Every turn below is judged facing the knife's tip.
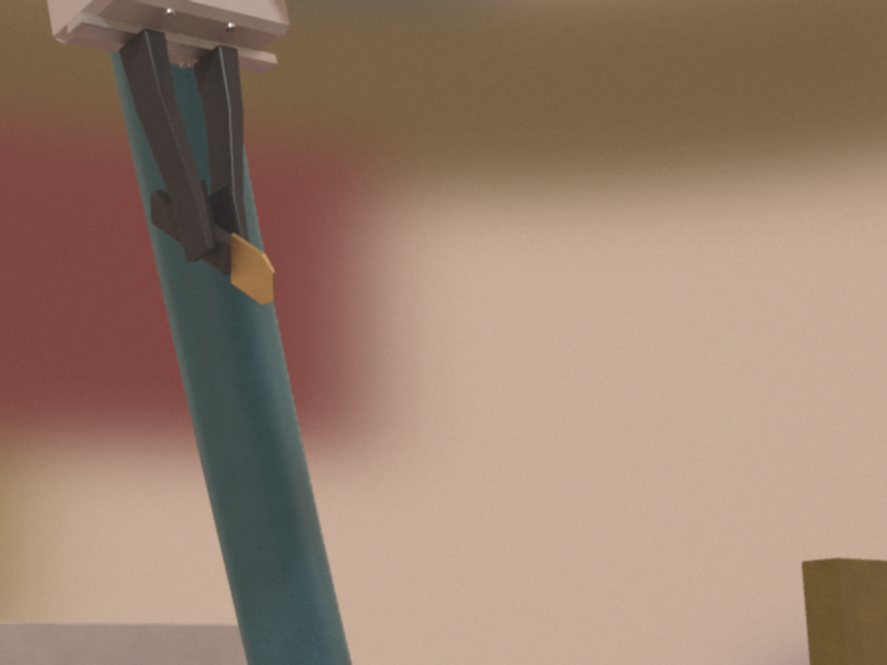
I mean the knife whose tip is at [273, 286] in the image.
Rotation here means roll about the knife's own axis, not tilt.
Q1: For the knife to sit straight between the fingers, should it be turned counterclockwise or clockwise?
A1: Clockwise
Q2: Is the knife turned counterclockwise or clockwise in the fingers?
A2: Counterclockwise
